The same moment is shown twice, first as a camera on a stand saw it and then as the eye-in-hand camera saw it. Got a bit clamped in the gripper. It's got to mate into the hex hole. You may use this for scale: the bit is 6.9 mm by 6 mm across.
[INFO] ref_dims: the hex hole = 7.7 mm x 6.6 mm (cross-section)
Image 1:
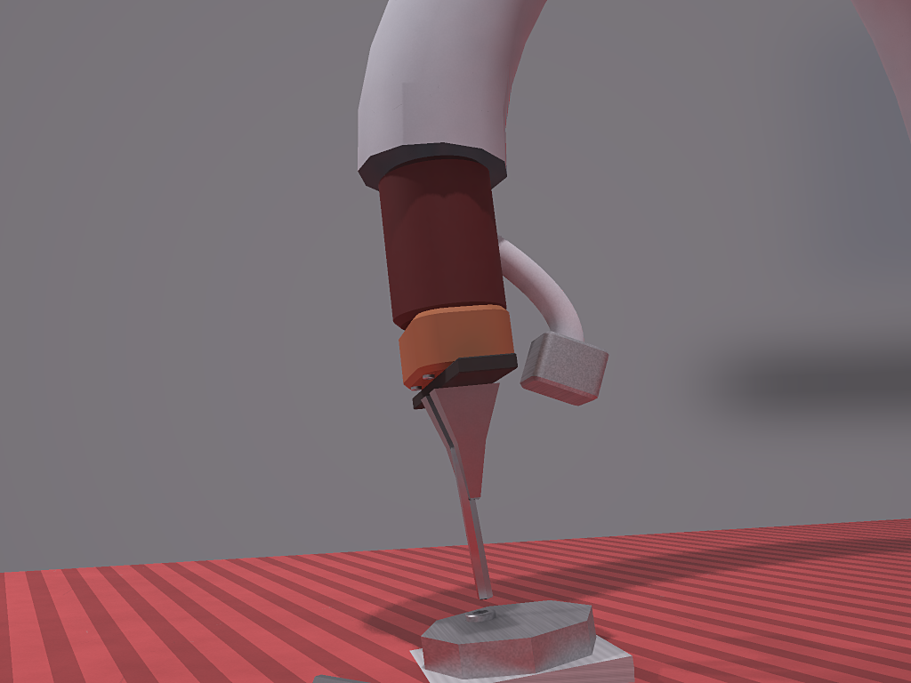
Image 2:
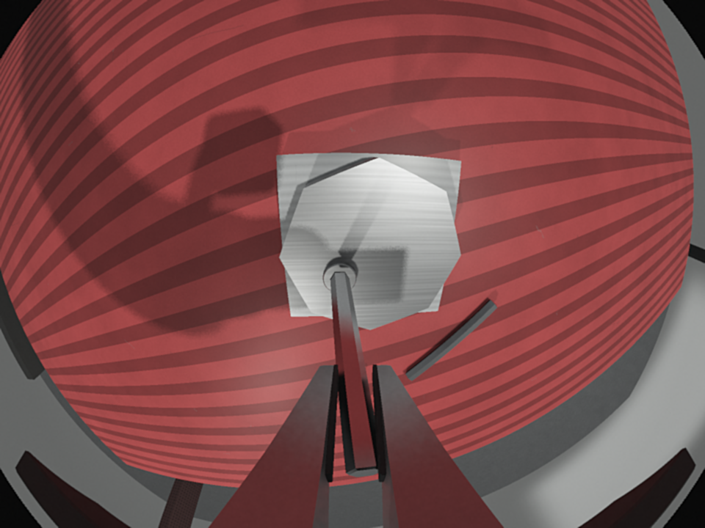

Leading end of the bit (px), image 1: (485, 597)
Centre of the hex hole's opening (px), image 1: (480, 612)
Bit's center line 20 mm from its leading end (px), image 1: (476, 551)
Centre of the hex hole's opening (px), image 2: (339, 279)
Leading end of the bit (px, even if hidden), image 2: (339, 279)
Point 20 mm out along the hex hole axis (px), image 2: (341, 309)
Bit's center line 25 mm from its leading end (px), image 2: (345, 326)
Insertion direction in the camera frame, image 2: [-0.07, -0.43, 0.90]
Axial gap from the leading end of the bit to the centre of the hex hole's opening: 5.5 mm
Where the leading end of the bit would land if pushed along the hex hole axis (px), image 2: (339, 272)
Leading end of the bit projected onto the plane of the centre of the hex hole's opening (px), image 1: (487, 610)
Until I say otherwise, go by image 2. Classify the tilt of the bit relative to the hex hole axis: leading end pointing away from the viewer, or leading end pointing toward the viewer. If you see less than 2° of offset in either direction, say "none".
Toward
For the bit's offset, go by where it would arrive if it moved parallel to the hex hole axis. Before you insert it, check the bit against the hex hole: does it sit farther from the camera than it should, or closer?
Closer
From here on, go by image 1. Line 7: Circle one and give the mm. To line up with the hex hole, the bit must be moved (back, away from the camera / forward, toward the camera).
Forward, toward the camera, 0.6 mm
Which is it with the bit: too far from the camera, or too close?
Too far from the camera, 0.6 mm.
